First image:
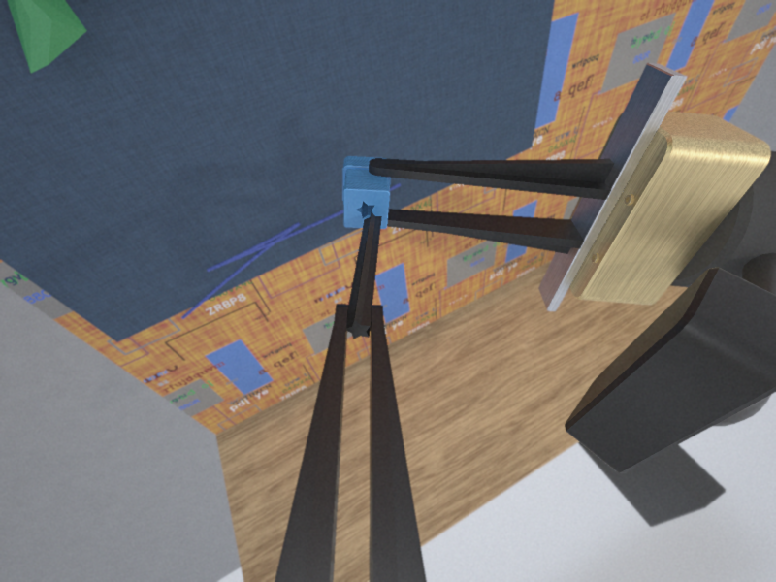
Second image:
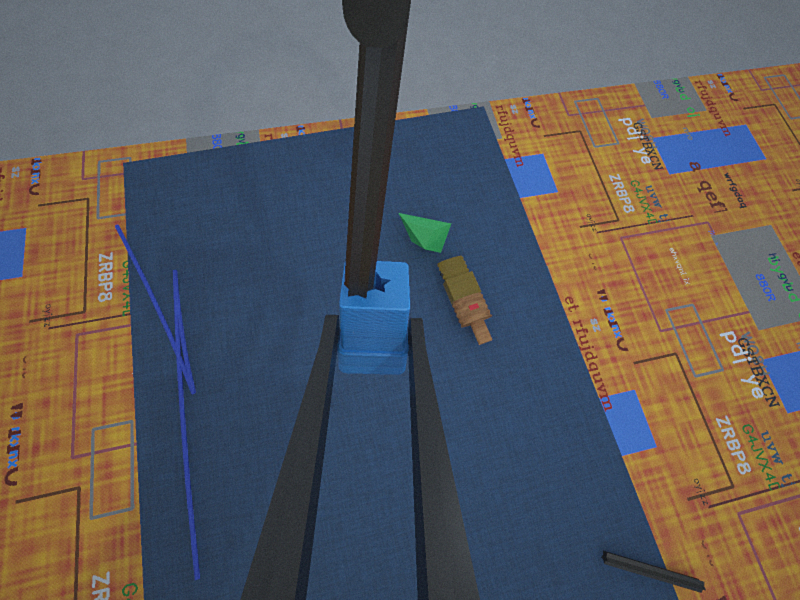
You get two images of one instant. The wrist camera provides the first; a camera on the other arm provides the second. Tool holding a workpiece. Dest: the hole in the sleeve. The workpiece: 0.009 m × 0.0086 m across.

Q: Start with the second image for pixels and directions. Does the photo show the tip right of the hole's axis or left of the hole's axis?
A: Left
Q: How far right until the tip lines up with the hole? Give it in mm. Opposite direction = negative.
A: 5.4
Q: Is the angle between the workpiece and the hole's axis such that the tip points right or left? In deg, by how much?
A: 4° left
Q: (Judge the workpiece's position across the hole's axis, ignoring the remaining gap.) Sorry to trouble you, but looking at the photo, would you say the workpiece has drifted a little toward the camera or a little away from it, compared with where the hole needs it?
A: toward
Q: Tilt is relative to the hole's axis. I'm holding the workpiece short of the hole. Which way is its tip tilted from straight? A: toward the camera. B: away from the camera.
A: A
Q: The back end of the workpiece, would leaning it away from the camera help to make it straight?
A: No
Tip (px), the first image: (373, 220)
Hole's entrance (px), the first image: (366, 210)
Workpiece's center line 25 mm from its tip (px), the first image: (369, 247)
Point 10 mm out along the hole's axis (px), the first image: (365, 221)
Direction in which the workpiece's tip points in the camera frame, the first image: [0.04, -0.63, 0.78]
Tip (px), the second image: (358, 289)
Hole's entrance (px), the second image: (375, 282)
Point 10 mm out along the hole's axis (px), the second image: (376, 258)
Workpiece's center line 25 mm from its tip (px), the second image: (365, 217)
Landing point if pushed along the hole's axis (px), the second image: (358, 290)
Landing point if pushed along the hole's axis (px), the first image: (373, 219)
